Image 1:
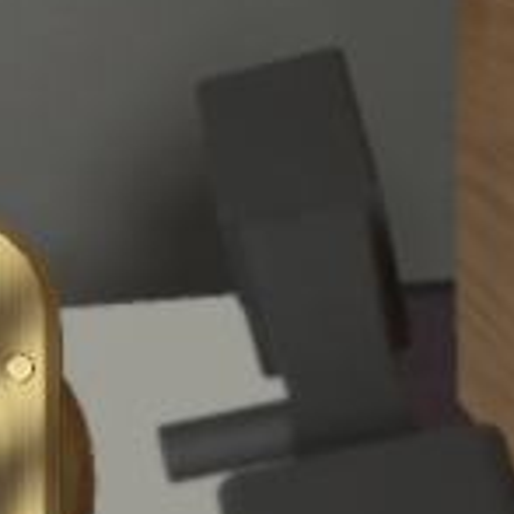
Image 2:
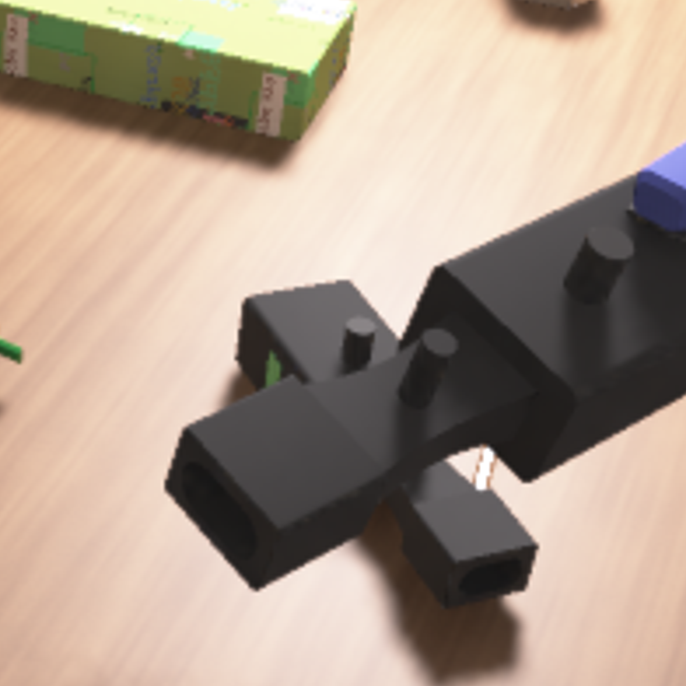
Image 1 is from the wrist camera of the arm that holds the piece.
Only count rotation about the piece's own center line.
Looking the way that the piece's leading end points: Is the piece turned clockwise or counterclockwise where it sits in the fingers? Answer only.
Counterclockwise
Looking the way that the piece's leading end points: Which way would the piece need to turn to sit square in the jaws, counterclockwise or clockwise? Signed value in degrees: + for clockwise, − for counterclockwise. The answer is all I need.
16.0
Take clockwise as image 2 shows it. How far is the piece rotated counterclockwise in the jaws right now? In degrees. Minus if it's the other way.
-16.0
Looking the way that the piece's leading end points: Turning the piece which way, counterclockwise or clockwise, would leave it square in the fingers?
Clockwise
